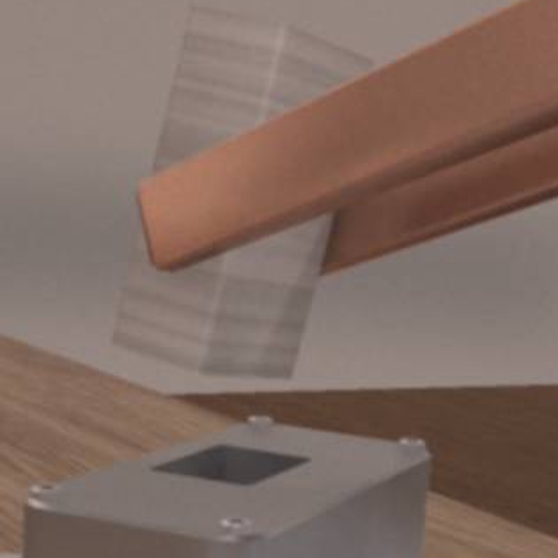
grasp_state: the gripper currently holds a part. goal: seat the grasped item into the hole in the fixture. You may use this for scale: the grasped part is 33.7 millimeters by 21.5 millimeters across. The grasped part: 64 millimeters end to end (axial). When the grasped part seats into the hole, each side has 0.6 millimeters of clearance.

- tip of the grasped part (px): [203, 362]
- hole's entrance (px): [233, 464]
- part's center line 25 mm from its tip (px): [235, 236]
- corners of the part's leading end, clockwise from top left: [107, 343], [208, 350], [293, 380], [198, 375]
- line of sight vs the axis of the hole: 78°
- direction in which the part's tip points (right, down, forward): [-0.25, 0.95, 0.17]
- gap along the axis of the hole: 23.8 mm

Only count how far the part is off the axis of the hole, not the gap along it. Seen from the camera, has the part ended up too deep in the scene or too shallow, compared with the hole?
Too shallow

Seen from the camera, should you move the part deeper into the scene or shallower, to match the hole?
Deeper

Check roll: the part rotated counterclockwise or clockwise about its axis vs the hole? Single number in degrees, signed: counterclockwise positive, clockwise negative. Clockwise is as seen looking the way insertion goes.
-10

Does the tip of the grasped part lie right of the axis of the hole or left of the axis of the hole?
left

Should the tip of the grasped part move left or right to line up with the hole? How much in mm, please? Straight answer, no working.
7.4 mm right

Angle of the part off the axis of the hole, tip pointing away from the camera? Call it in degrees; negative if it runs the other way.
-1

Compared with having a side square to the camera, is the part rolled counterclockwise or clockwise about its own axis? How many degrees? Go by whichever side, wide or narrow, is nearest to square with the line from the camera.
34° clockwise
